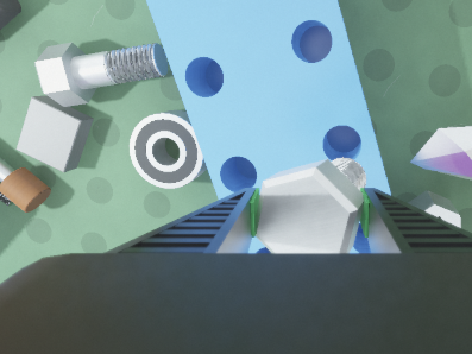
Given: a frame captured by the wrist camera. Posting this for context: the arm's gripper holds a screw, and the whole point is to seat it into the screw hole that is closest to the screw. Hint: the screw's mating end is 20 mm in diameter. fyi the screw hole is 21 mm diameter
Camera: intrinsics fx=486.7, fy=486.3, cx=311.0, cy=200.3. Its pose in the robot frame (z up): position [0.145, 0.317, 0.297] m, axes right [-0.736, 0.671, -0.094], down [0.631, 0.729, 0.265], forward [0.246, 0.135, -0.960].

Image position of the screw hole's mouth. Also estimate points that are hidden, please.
[342, 144]

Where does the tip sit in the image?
[345, 179]

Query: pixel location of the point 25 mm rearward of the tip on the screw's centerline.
[332, 191]

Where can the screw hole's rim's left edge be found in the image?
[322, 144]

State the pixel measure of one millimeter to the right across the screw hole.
1.9

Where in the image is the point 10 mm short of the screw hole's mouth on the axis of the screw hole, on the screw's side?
[341, 147]

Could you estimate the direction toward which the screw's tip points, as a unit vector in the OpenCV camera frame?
[0.26, -0.24, 0.94]

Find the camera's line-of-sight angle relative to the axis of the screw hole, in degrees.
9°

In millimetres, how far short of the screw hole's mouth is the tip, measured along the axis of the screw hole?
Can't tell exactly when looking along the axis: roughly 25 to 52 mm. A look from the side would help.

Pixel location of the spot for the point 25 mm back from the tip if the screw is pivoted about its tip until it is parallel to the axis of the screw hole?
[343, 193]

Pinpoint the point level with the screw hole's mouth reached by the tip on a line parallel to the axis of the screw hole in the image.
[347, 159]

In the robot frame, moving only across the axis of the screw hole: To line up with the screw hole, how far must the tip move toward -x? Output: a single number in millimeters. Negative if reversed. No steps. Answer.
+2.9

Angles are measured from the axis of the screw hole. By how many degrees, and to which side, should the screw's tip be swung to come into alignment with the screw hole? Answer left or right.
10 degrees, left

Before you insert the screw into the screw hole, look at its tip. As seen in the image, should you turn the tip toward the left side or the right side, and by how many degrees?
The left side, 10 degrees

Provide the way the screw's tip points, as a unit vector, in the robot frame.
[-0.11, 0.13, -0.99]

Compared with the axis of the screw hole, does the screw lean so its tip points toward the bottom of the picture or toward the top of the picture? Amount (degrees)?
down, 1°

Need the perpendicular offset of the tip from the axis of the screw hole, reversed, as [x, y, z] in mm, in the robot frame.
[-2.9, -7.9, 0.0]

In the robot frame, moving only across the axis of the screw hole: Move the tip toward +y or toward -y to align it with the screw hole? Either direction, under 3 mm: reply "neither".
-y

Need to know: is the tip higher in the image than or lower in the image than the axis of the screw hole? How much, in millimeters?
lower, 7.8 mm

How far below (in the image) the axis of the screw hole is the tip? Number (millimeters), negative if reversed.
+7.8

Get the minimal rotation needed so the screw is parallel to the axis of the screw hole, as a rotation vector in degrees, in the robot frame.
[-7, -6, 0]
